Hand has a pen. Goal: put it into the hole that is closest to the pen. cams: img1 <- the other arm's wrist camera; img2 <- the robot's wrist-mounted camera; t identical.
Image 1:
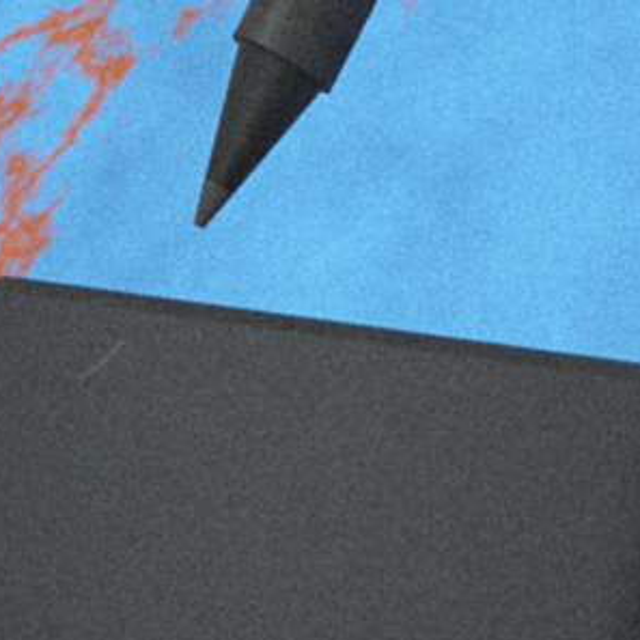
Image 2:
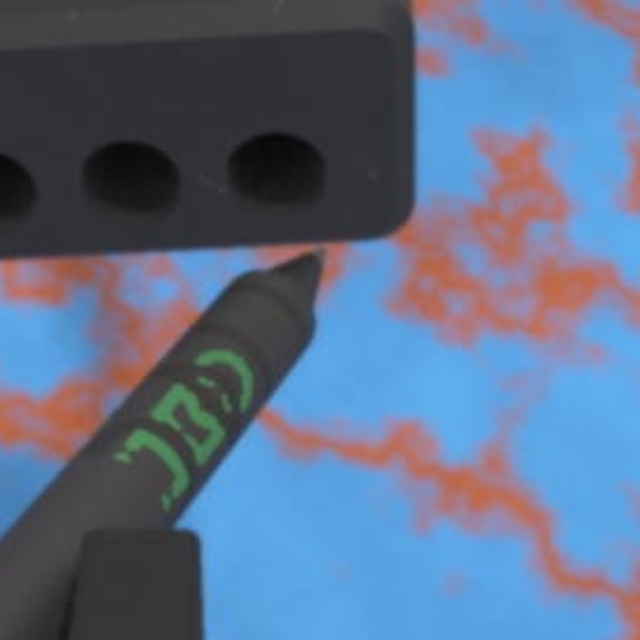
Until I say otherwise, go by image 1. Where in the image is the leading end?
(198, 226)
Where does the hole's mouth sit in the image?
(209, 382)
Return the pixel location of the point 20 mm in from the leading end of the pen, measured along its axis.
(301, 25)
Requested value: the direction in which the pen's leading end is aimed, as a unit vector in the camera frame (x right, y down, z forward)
[-0.47, 0.88, 0.05]
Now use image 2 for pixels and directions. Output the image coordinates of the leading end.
(322, 250)
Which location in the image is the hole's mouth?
(275, 177)
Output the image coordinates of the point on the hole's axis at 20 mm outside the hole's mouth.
(276, 296)
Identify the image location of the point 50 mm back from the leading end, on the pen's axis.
(119, 497)
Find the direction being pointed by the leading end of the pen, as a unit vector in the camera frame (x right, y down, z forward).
[0.34, -0.55, 0.76]
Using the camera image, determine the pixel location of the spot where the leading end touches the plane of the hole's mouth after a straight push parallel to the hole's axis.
(319, 168)
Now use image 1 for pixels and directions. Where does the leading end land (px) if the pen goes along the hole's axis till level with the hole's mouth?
(155, 371)
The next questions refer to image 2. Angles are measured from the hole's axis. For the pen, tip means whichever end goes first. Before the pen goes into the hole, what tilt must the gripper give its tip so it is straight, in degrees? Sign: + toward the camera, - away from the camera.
+14.8°
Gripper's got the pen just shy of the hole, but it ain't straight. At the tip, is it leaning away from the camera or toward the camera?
Away
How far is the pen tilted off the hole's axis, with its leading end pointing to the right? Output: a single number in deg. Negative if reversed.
19.7
